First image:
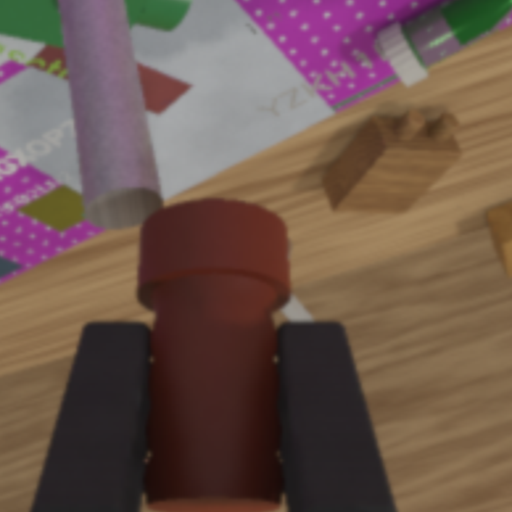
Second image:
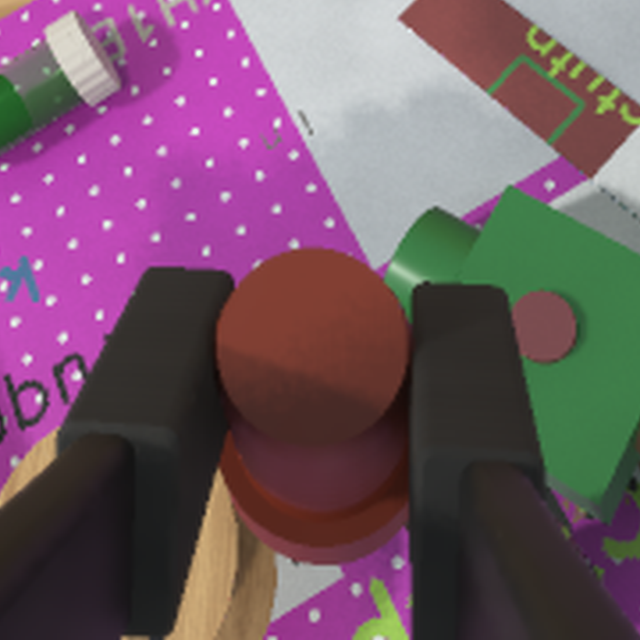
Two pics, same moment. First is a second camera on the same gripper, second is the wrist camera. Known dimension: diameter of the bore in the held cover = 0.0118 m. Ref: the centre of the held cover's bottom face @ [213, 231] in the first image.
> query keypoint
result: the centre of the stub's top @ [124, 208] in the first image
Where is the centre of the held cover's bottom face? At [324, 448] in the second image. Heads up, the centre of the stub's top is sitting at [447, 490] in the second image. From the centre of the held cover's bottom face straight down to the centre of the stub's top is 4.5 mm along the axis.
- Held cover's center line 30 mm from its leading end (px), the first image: [213, 469]
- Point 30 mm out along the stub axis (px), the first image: [161, 435]
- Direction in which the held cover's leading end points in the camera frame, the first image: [0.00, -0.81, 0.59]
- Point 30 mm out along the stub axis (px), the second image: [385, 429]
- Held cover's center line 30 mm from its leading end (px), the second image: [313, 357]
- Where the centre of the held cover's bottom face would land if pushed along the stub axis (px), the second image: [334, 456]
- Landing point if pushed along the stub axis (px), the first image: [207, 203]
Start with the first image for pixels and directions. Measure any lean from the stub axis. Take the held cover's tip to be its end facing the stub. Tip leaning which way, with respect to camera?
Toward the camera.
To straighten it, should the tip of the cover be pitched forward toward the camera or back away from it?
The tip should be pitched back away from the camera.
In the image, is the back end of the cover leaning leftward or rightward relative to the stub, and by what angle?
Leftward, 12°
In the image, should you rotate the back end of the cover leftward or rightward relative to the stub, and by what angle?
Rightward, 12°
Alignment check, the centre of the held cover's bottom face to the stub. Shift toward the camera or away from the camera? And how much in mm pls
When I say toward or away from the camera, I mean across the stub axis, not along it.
Toward, 3.3 mm
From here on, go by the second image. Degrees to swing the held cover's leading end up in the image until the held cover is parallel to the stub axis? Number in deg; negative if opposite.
+3
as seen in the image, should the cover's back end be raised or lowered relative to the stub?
it should be lowered.
